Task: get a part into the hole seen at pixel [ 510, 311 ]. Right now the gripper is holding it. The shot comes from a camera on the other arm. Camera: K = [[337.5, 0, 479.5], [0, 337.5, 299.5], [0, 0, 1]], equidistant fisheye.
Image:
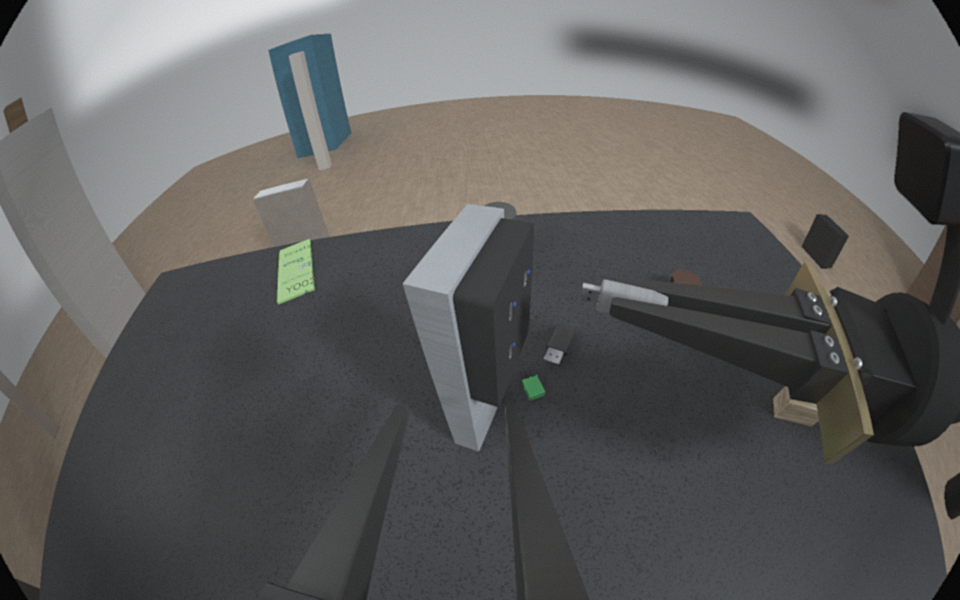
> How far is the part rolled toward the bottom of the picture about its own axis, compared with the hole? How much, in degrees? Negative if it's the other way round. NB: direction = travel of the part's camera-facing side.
4
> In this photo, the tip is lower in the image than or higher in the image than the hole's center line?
Higher
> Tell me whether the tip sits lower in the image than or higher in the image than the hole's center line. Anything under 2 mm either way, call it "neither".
Higher
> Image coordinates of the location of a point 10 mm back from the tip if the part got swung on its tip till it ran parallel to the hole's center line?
x=607, y=297
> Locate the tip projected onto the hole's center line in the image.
x=573, y=326
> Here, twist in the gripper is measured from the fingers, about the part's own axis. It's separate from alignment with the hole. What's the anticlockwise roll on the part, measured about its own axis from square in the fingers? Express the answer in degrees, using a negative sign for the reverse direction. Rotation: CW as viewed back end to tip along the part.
4
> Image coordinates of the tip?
x=581, y=291
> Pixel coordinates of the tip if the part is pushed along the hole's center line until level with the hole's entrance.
x=518, y=277
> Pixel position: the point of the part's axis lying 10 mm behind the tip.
x=607, y=297
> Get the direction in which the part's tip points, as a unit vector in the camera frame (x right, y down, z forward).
[-0.93, -0.22, 0.30]
